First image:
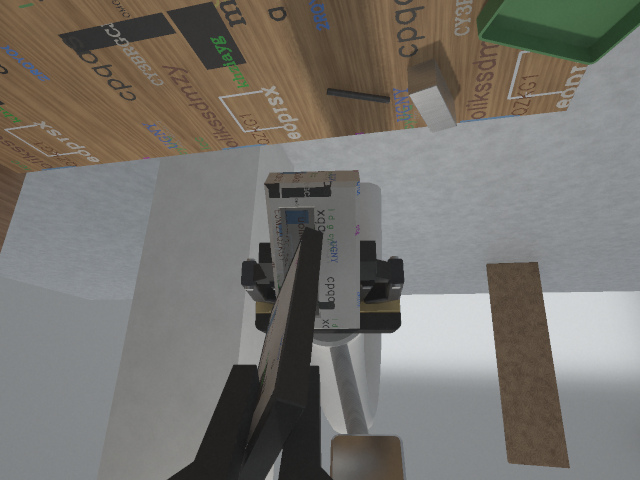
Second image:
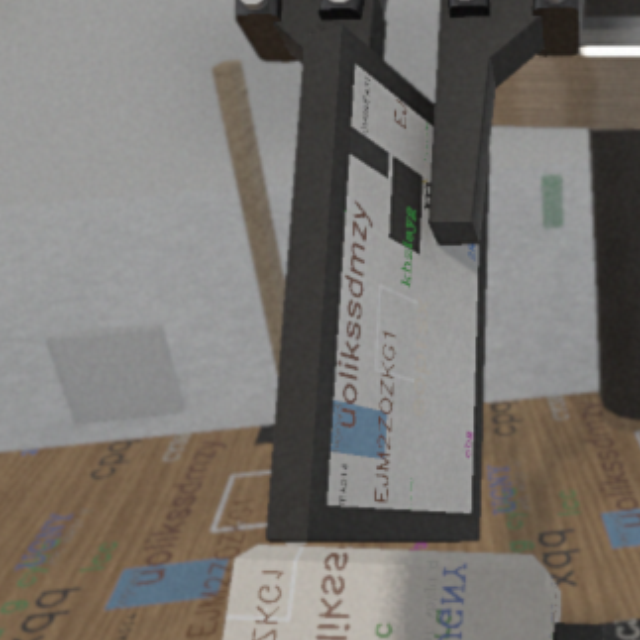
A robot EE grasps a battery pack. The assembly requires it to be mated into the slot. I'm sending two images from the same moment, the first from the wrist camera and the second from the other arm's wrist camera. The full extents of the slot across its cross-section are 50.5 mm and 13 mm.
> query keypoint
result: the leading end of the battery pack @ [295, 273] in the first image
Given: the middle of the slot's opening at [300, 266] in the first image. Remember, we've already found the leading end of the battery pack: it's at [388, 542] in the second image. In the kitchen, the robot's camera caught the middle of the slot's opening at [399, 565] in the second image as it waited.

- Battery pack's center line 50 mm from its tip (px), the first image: [277, 373]
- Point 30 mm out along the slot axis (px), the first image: [293, 309]
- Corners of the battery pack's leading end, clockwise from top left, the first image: [306, 227], [321, 232], [286, 313], [272, 309]
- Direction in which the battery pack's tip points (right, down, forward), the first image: [0.06, -0.51, 0.86]
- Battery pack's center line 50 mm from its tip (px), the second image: [402, 236]
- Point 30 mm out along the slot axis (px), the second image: [415, 380]
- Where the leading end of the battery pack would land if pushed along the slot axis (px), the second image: [386, 564]
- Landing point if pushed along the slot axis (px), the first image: [296, 269]

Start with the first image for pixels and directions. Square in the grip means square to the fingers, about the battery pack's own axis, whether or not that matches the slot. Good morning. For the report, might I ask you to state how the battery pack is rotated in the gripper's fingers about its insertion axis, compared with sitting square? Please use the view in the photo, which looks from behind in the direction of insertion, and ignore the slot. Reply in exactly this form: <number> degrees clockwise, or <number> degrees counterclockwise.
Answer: 23 degrees clockwise

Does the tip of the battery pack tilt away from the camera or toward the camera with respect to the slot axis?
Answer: Toward

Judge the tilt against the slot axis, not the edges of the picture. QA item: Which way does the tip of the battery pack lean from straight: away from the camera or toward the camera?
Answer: The tip leans 6° toward the camera.

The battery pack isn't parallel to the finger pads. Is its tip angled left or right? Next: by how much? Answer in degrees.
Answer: 0°

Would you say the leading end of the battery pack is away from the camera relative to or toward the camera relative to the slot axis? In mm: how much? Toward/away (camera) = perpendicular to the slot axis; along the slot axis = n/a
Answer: Away, 1.7 mm

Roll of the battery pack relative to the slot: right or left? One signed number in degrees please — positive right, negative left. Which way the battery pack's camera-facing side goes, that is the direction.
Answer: 23

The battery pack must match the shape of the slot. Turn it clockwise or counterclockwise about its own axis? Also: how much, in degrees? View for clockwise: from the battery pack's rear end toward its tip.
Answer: Counterclockwise, 23°

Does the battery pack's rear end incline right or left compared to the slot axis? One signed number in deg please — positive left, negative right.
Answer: 0

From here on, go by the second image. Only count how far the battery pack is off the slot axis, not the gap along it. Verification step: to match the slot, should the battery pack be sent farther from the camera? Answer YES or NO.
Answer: YES

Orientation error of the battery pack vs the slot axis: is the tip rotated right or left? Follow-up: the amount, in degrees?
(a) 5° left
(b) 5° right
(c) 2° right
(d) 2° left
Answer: c
